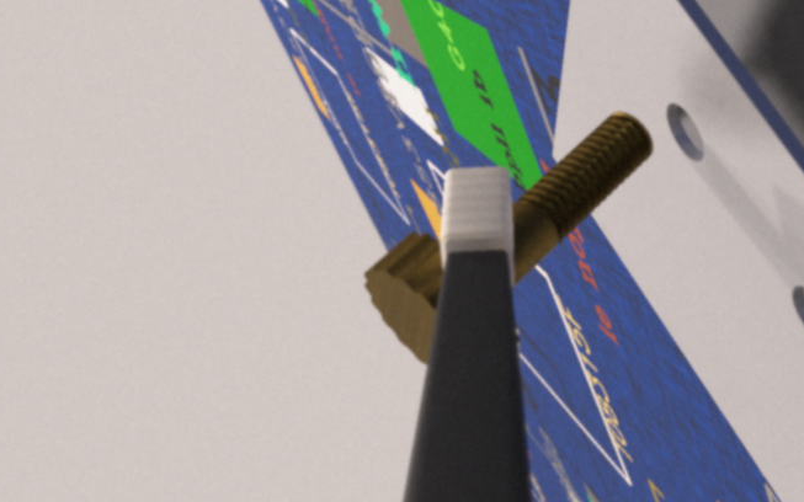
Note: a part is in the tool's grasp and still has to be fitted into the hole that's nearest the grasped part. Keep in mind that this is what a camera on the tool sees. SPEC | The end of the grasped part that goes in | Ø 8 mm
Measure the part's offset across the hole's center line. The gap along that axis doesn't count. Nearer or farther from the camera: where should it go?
nearer

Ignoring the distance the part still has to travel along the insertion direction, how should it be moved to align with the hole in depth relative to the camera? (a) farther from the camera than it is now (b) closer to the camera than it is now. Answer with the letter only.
b

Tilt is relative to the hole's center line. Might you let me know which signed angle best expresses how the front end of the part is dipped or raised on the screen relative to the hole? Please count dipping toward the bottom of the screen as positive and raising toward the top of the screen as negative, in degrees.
-12°

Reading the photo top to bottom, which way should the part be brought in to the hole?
Toward the bottom

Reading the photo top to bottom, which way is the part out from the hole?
Toward the top

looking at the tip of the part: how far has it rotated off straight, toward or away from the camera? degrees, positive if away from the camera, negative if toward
+15°

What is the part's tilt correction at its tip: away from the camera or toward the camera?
The tip needs 15° toward the camera.
